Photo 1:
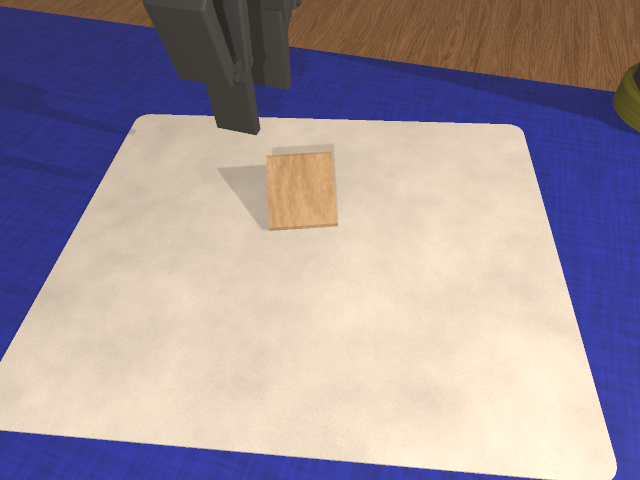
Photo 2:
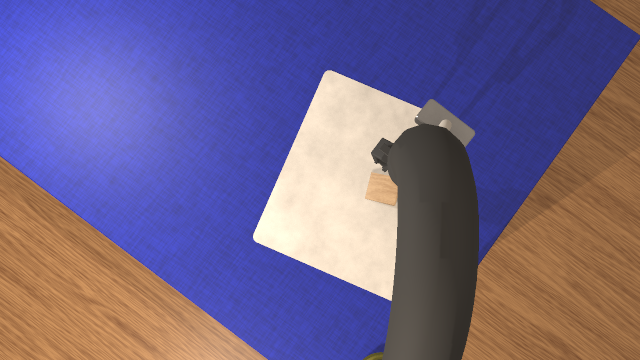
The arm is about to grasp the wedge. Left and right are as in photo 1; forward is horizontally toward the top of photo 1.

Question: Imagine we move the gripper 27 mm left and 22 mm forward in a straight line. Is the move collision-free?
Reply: Yes.
